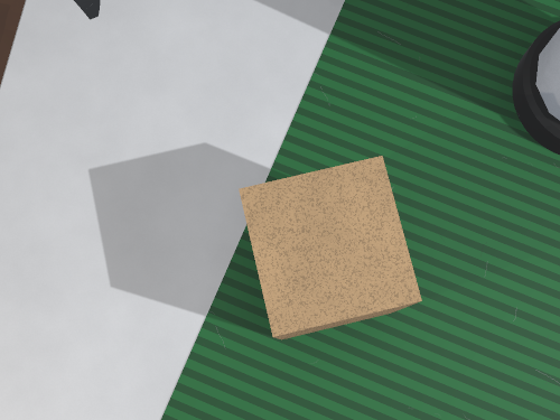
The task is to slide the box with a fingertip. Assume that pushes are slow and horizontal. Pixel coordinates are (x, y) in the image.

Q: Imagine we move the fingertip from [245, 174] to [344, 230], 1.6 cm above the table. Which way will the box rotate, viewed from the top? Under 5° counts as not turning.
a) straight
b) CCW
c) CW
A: c
